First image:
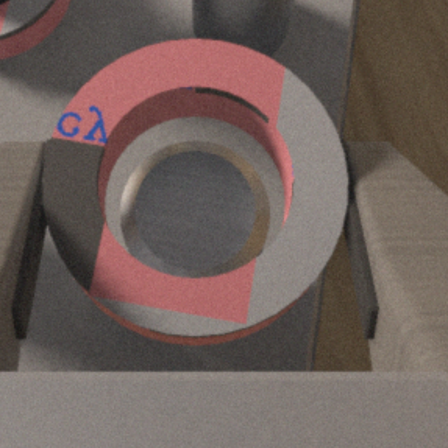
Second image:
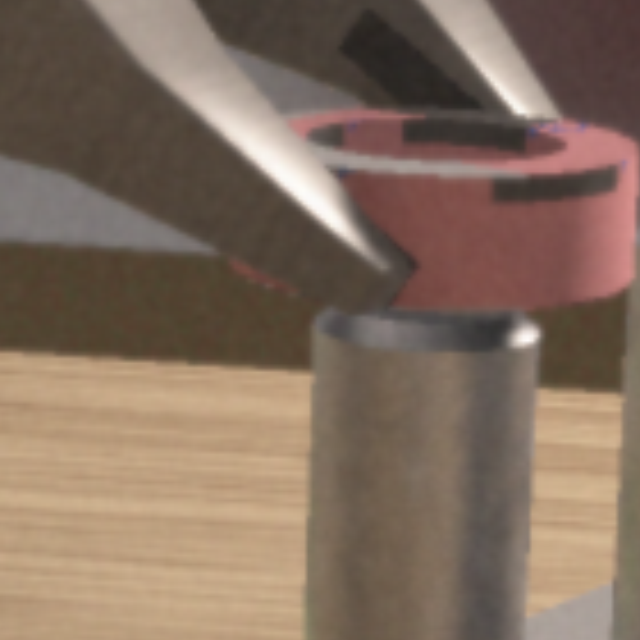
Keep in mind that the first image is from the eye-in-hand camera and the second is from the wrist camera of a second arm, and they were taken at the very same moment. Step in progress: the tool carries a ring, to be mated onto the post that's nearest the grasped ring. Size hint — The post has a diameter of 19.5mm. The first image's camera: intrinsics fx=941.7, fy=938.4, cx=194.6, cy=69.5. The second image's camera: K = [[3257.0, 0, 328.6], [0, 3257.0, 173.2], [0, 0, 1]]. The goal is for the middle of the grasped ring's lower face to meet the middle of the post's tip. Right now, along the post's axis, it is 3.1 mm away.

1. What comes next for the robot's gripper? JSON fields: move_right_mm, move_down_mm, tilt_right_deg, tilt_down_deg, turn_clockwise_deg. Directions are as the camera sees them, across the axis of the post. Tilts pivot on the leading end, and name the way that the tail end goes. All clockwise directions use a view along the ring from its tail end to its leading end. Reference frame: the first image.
{"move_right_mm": 0.0, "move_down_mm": 0.2, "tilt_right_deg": 0, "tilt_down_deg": 0, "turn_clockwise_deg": 0}
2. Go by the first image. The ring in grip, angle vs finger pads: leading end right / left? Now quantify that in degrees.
0 degrees
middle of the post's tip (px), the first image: (194, 209)
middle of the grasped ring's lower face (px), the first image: (195, 201)
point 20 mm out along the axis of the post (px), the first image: (194, 167)
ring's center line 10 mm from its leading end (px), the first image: (195, 181)
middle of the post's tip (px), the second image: (427, 304)
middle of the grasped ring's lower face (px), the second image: (430, 269)
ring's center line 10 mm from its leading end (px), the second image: (435, 154)
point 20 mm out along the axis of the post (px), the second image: (436, 74)
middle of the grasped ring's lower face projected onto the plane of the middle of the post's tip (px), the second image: (429, 304)
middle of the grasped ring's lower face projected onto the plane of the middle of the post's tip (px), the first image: (195, 207)
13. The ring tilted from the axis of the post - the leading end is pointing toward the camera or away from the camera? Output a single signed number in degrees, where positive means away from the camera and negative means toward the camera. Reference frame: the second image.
0
